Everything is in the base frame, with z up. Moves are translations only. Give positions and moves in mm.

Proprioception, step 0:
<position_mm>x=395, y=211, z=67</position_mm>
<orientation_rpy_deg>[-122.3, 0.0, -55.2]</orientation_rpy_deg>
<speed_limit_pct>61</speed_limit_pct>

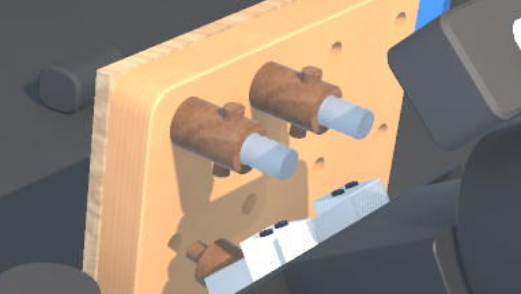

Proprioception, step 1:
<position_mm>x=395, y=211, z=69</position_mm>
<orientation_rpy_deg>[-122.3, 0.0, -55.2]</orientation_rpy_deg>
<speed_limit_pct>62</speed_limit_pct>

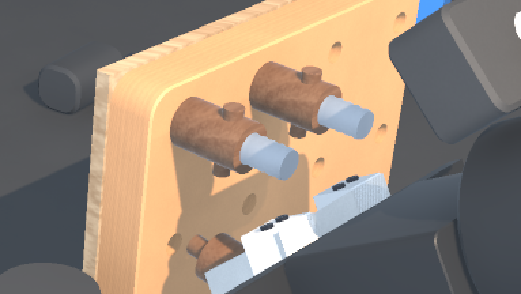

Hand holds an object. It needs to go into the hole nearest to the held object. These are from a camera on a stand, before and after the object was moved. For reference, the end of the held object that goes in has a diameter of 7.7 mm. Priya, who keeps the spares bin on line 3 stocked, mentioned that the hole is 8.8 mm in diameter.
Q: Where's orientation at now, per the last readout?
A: [-122.3, 0.0, -55.2]
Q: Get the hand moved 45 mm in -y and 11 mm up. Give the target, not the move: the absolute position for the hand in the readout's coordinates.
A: x=395, y=166, z=80
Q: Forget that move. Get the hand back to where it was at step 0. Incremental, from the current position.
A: x=0, y=0, z=-2
